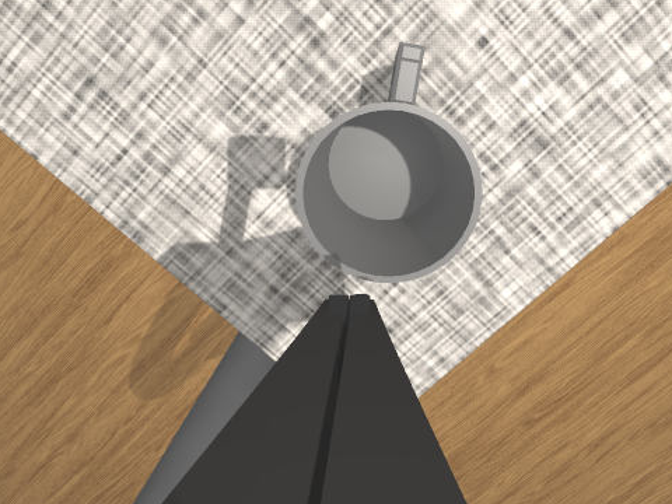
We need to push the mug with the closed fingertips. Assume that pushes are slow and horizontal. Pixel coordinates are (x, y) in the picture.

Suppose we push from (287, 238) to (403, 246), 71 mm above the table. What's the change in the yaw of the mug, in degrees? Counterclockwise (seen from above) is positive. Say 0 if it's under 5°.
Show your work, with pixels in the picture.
In the picture, it goes mostly right.
The center of mass is at (388, 165). Projected to the push's height, it's at (389, 176).
The push's line passes below the center of mass.
Pushing right, below the center of mass, turns it counterclockwise.
Answer: 41
